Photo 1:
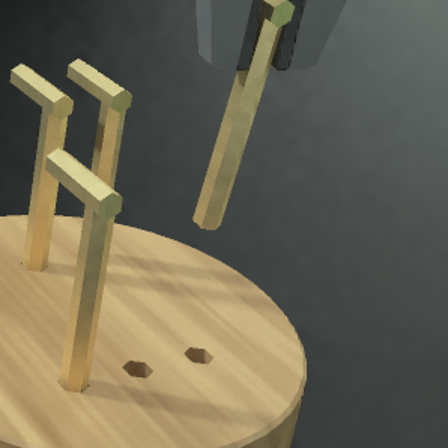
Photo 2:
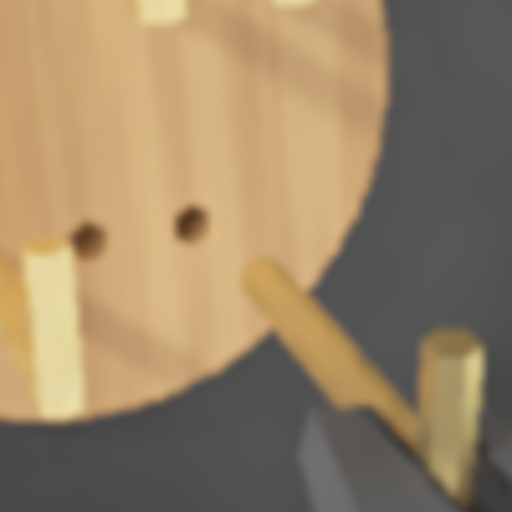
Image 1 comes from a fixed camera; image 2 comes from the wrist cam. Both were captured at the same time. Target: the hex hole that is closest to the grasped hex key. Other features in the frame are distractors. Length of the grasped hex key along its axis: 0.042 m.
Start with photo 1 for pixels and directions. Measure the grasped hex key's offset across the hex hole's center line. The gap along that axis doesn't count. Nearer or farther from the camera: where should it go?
nearer
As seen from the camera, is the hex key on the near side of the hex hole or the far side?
far
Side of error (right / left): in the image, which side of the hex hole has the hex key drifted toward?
Left
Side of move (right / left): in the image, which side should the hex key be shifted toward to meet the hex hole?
Right
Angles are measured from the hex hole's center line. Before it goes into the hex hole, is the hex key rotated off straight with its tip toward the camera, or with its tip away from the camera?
It's rotated with its tip away from the camera.
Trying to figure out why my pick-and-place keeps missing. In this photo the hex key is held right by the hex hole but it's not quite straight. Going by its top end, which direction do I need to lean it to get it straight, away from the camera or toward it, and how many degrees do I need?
Away from the camera, 3°
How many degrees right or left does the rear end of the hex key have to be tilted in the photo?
5° left.
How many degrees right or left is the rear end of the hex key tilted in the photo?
5° right.
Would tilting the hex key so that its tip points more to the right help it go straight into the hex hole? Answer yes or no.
yes
